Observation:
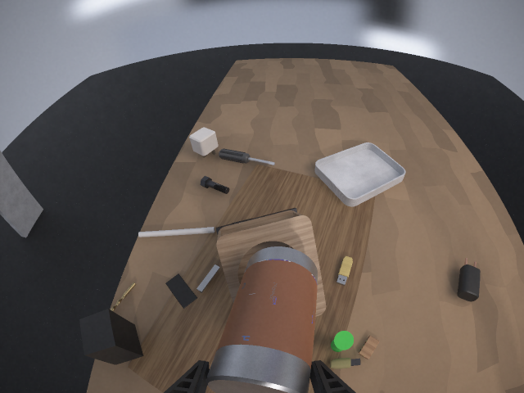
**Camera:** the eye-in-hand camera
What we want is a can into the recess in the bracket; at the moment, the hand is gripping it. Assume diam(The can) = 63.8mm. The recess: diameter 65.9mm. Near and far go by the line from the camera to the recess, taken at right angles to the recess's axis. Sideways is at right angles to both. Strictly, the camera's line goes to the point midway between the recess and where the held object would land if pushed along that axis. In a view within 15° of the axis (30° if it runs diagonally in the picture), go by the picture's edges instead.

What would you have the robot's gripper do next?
Tilt the can's back end 29° to the right and 15° toward the viewer, pivoting on its leading end. Shift the can 0.95 cm to the left and 0.51 cm away from the viewer. Then guide it straight in.
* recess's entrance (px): (271, 273)
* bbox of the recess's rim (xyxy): [238, 241, 303, 302]
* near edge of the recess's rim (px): (255, 245)
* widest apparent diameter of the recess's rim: 66 px
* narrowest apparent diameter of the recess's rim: 60 px
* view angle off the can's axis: 46°
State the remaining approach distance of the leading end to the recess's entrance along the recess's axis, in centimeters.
Hard to tell from this far: roughly 1.80 to 4.40 cm. A closer look would help.
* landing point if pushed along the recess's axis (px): (277, 264)
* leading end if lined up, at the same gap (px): (275, 281)
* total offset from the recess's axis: 1.07 cm
